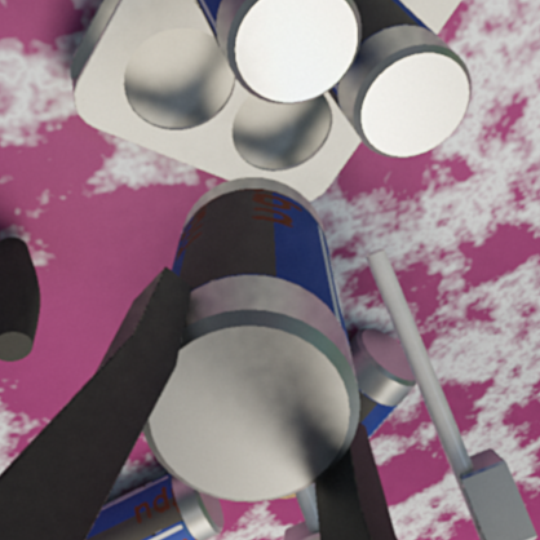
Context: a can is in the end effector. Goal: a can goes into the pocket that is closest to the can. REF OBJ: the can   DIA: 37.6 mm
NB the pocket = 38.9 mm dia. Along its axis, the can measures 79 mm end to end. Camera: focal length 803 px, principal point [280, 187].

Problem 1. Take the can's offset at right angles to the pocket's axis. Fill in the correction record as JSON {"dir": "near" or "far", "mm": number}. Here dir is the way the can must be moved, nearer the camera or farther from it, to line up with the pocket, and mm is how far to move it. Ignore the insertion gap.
{"dir": "near", "mm": 5.1}
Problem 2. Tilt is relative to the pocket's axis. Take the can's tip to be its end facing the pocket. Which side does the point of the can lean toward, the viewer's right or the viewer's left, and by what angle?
The viewer's right, 8°
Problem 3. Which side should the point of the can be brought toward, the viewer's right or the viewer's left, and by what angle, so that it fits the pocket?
The viewer's left, 8°
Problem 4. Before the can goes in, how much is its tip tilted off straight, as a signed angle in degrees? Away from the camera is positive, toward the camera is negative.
+20°
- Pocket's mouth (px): [180, 81]
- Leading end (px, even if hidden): [253, 243]
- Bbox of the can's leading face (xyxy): [189, 182, 317, 301]
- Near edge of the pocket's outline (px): [161, 32]
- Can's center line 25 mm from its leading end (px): [252, 283]
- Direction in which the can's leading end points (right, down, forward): [-0.02, -0.30, 0.95]
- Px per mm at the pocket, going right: 2.9
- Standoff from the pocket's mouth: 88.3 mm
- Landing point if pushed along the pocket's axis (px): [192, 90]
